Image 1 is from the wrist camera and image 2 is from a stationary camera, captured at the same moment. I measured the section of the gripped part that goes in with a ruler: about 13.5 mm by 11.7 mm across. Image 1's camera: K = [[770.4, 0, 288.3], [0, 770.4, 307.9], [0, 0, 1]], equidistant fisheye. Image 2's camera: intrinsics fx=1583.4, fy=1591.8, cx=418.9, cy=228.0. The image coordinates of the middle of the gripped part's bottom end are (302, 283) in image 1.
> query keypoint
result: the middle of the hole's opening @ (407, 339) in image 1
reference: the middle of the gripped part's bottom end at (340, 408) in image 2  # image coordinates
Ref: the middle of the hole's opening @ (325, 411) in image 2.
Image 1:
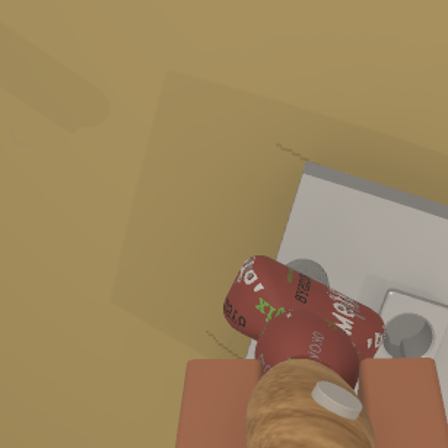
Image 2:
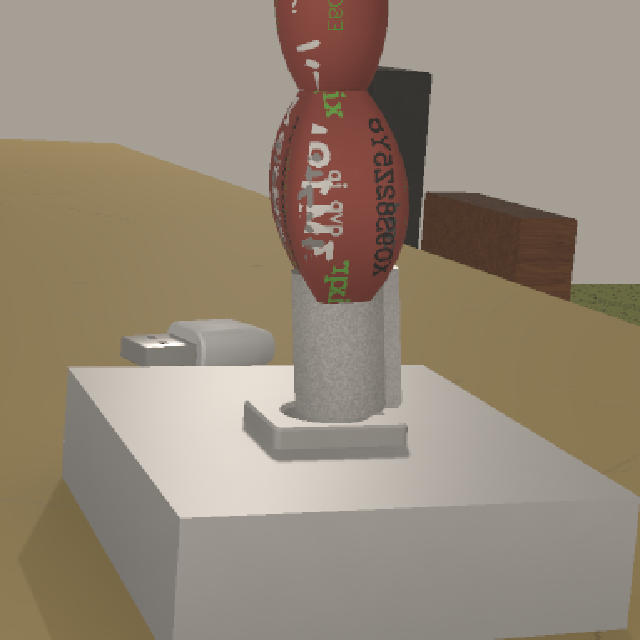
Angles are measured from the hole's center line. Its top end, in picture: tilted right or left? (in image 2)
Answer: left
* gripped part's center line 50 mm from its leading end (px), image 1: (307, 357)
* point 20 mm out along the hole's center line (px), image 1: (415, 374)
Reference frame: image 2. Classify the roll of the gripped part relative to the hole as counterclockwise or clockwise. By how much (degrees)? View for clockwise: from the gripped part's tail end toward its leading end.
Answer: clockwise, 10°
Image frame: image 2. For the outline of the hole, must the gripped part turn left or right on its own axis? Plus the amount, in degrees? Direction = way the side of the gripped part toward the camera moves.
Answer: right, 10°
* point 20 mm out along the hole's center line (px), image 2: (335, 277)
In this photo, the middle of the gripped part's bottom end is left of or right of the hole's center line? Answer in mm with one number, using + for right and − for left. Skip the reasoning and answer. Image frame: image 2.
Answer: 2
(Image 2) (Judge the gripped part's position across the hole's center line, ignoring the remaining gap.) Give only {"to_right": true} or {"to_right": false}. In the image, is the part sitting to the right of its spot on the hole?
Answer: {"to_right": true}
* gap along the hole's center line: 8 mm
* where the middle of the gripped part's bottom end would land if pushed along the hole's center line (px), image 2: (335, 470)
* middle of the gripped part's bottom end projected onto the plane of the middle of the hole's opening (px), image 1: (304, 272)
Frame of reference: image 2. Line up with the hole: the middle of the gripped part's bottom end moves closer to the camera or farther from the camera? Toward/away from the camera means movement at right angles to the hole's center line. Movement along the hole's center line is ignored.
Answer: farther
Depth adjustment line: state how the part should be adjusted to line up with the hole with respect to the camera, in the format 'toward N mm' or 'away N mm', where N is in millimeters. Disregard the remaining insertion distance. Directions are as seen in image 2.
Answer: away 30 mm
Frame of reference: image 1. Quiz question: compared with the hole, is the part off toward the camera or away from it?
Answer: Toward it
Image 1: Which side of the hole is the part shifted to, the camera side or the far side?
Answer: The camera side, 18 mm.
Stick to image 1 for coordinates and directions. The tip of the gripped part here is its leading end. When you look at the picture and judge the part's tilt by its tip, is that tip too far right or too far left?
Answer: The tip is too far left.
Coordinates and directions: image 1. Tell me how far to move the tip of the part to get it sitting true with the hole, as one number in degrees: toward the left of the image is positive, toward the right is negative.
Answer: -4°
